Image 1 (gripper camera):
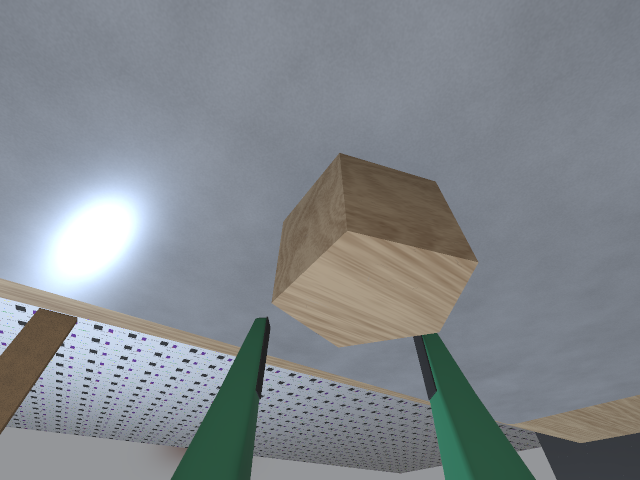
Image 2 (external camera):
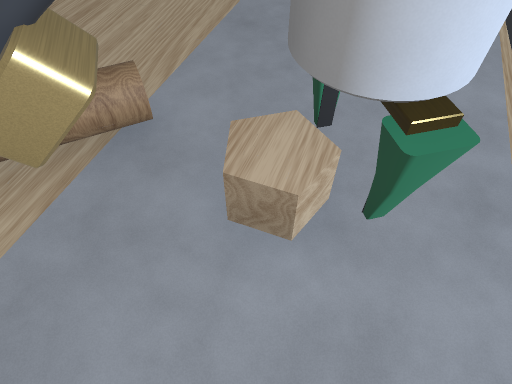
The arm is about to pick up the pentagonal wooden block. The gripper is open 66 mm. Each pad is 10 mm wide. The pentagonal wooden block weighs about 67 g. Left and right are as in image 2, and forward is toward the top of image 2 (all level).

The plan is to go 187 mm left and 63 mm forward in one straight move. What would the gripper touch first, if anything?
The pentagonal wooden block
